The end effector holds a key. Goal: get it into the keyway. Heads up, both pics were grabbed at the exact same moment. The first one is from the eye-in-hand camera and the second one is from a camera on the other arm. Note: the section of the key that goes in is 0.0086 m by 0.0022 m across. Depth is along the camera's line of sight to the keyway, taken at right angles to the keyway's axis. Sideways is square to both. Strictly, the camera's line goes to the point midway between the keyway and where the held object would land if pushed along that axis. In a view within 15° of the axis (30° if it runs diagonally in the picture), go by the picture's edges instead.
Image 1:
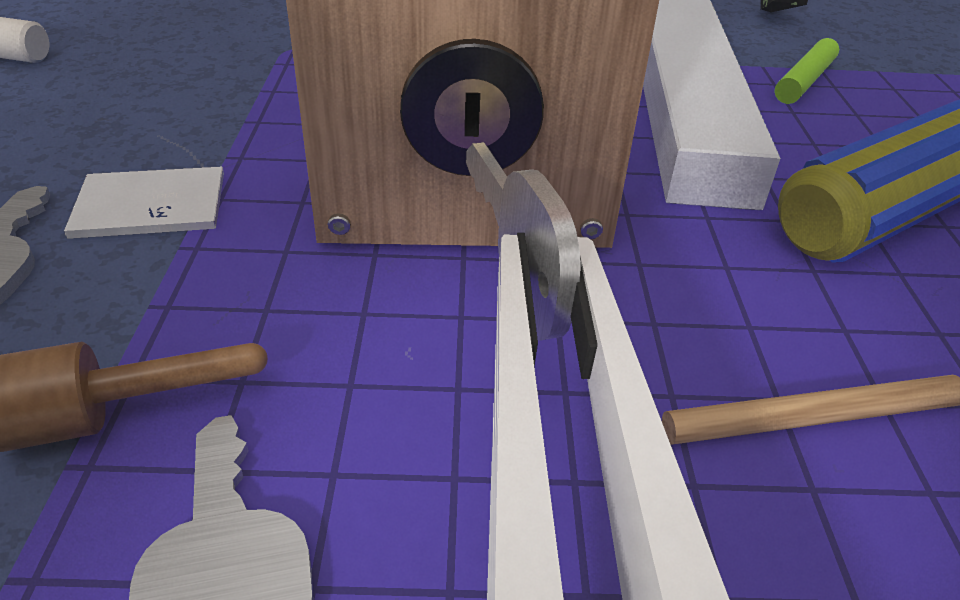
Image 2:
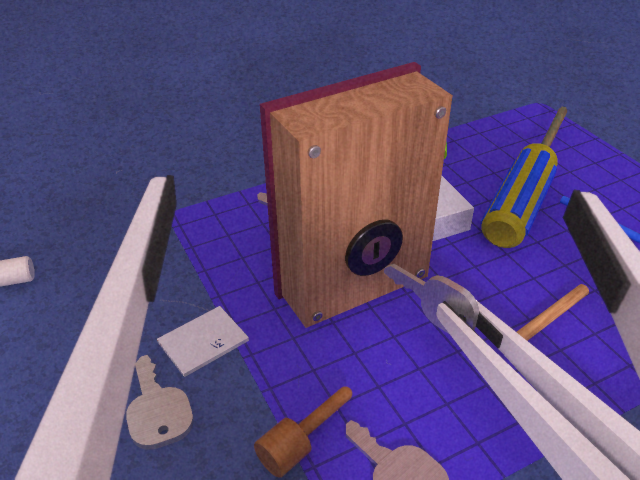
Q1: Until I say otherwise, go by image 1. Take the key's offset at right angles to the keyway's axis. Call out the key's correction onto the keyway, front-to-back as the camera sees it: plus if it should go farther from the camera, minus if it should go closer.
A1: -4.4 mm
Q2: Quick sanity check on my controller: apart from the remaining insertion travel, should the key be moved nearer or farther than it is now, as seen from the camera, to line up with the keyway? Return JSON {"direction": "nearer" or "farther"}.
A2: {"direction": "nearer"}
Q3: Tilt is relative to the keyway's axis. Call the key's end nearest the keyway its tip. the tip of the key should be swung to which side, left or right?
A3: right
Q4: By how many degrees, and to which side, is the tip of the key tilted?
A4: 17° to the left
